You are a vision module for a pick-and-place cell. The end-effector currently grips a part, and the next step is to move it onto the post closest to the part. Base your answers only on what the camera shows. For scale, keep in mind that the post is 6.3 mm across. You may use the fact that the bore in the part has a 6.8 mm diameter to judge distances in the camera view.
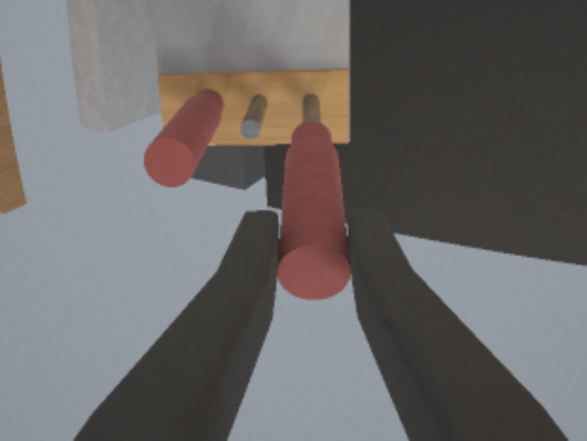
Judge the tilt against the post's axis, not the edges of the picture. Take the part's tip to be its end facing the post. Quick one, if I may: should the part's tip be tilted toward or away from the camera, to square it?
Away
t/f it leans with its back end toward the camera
false
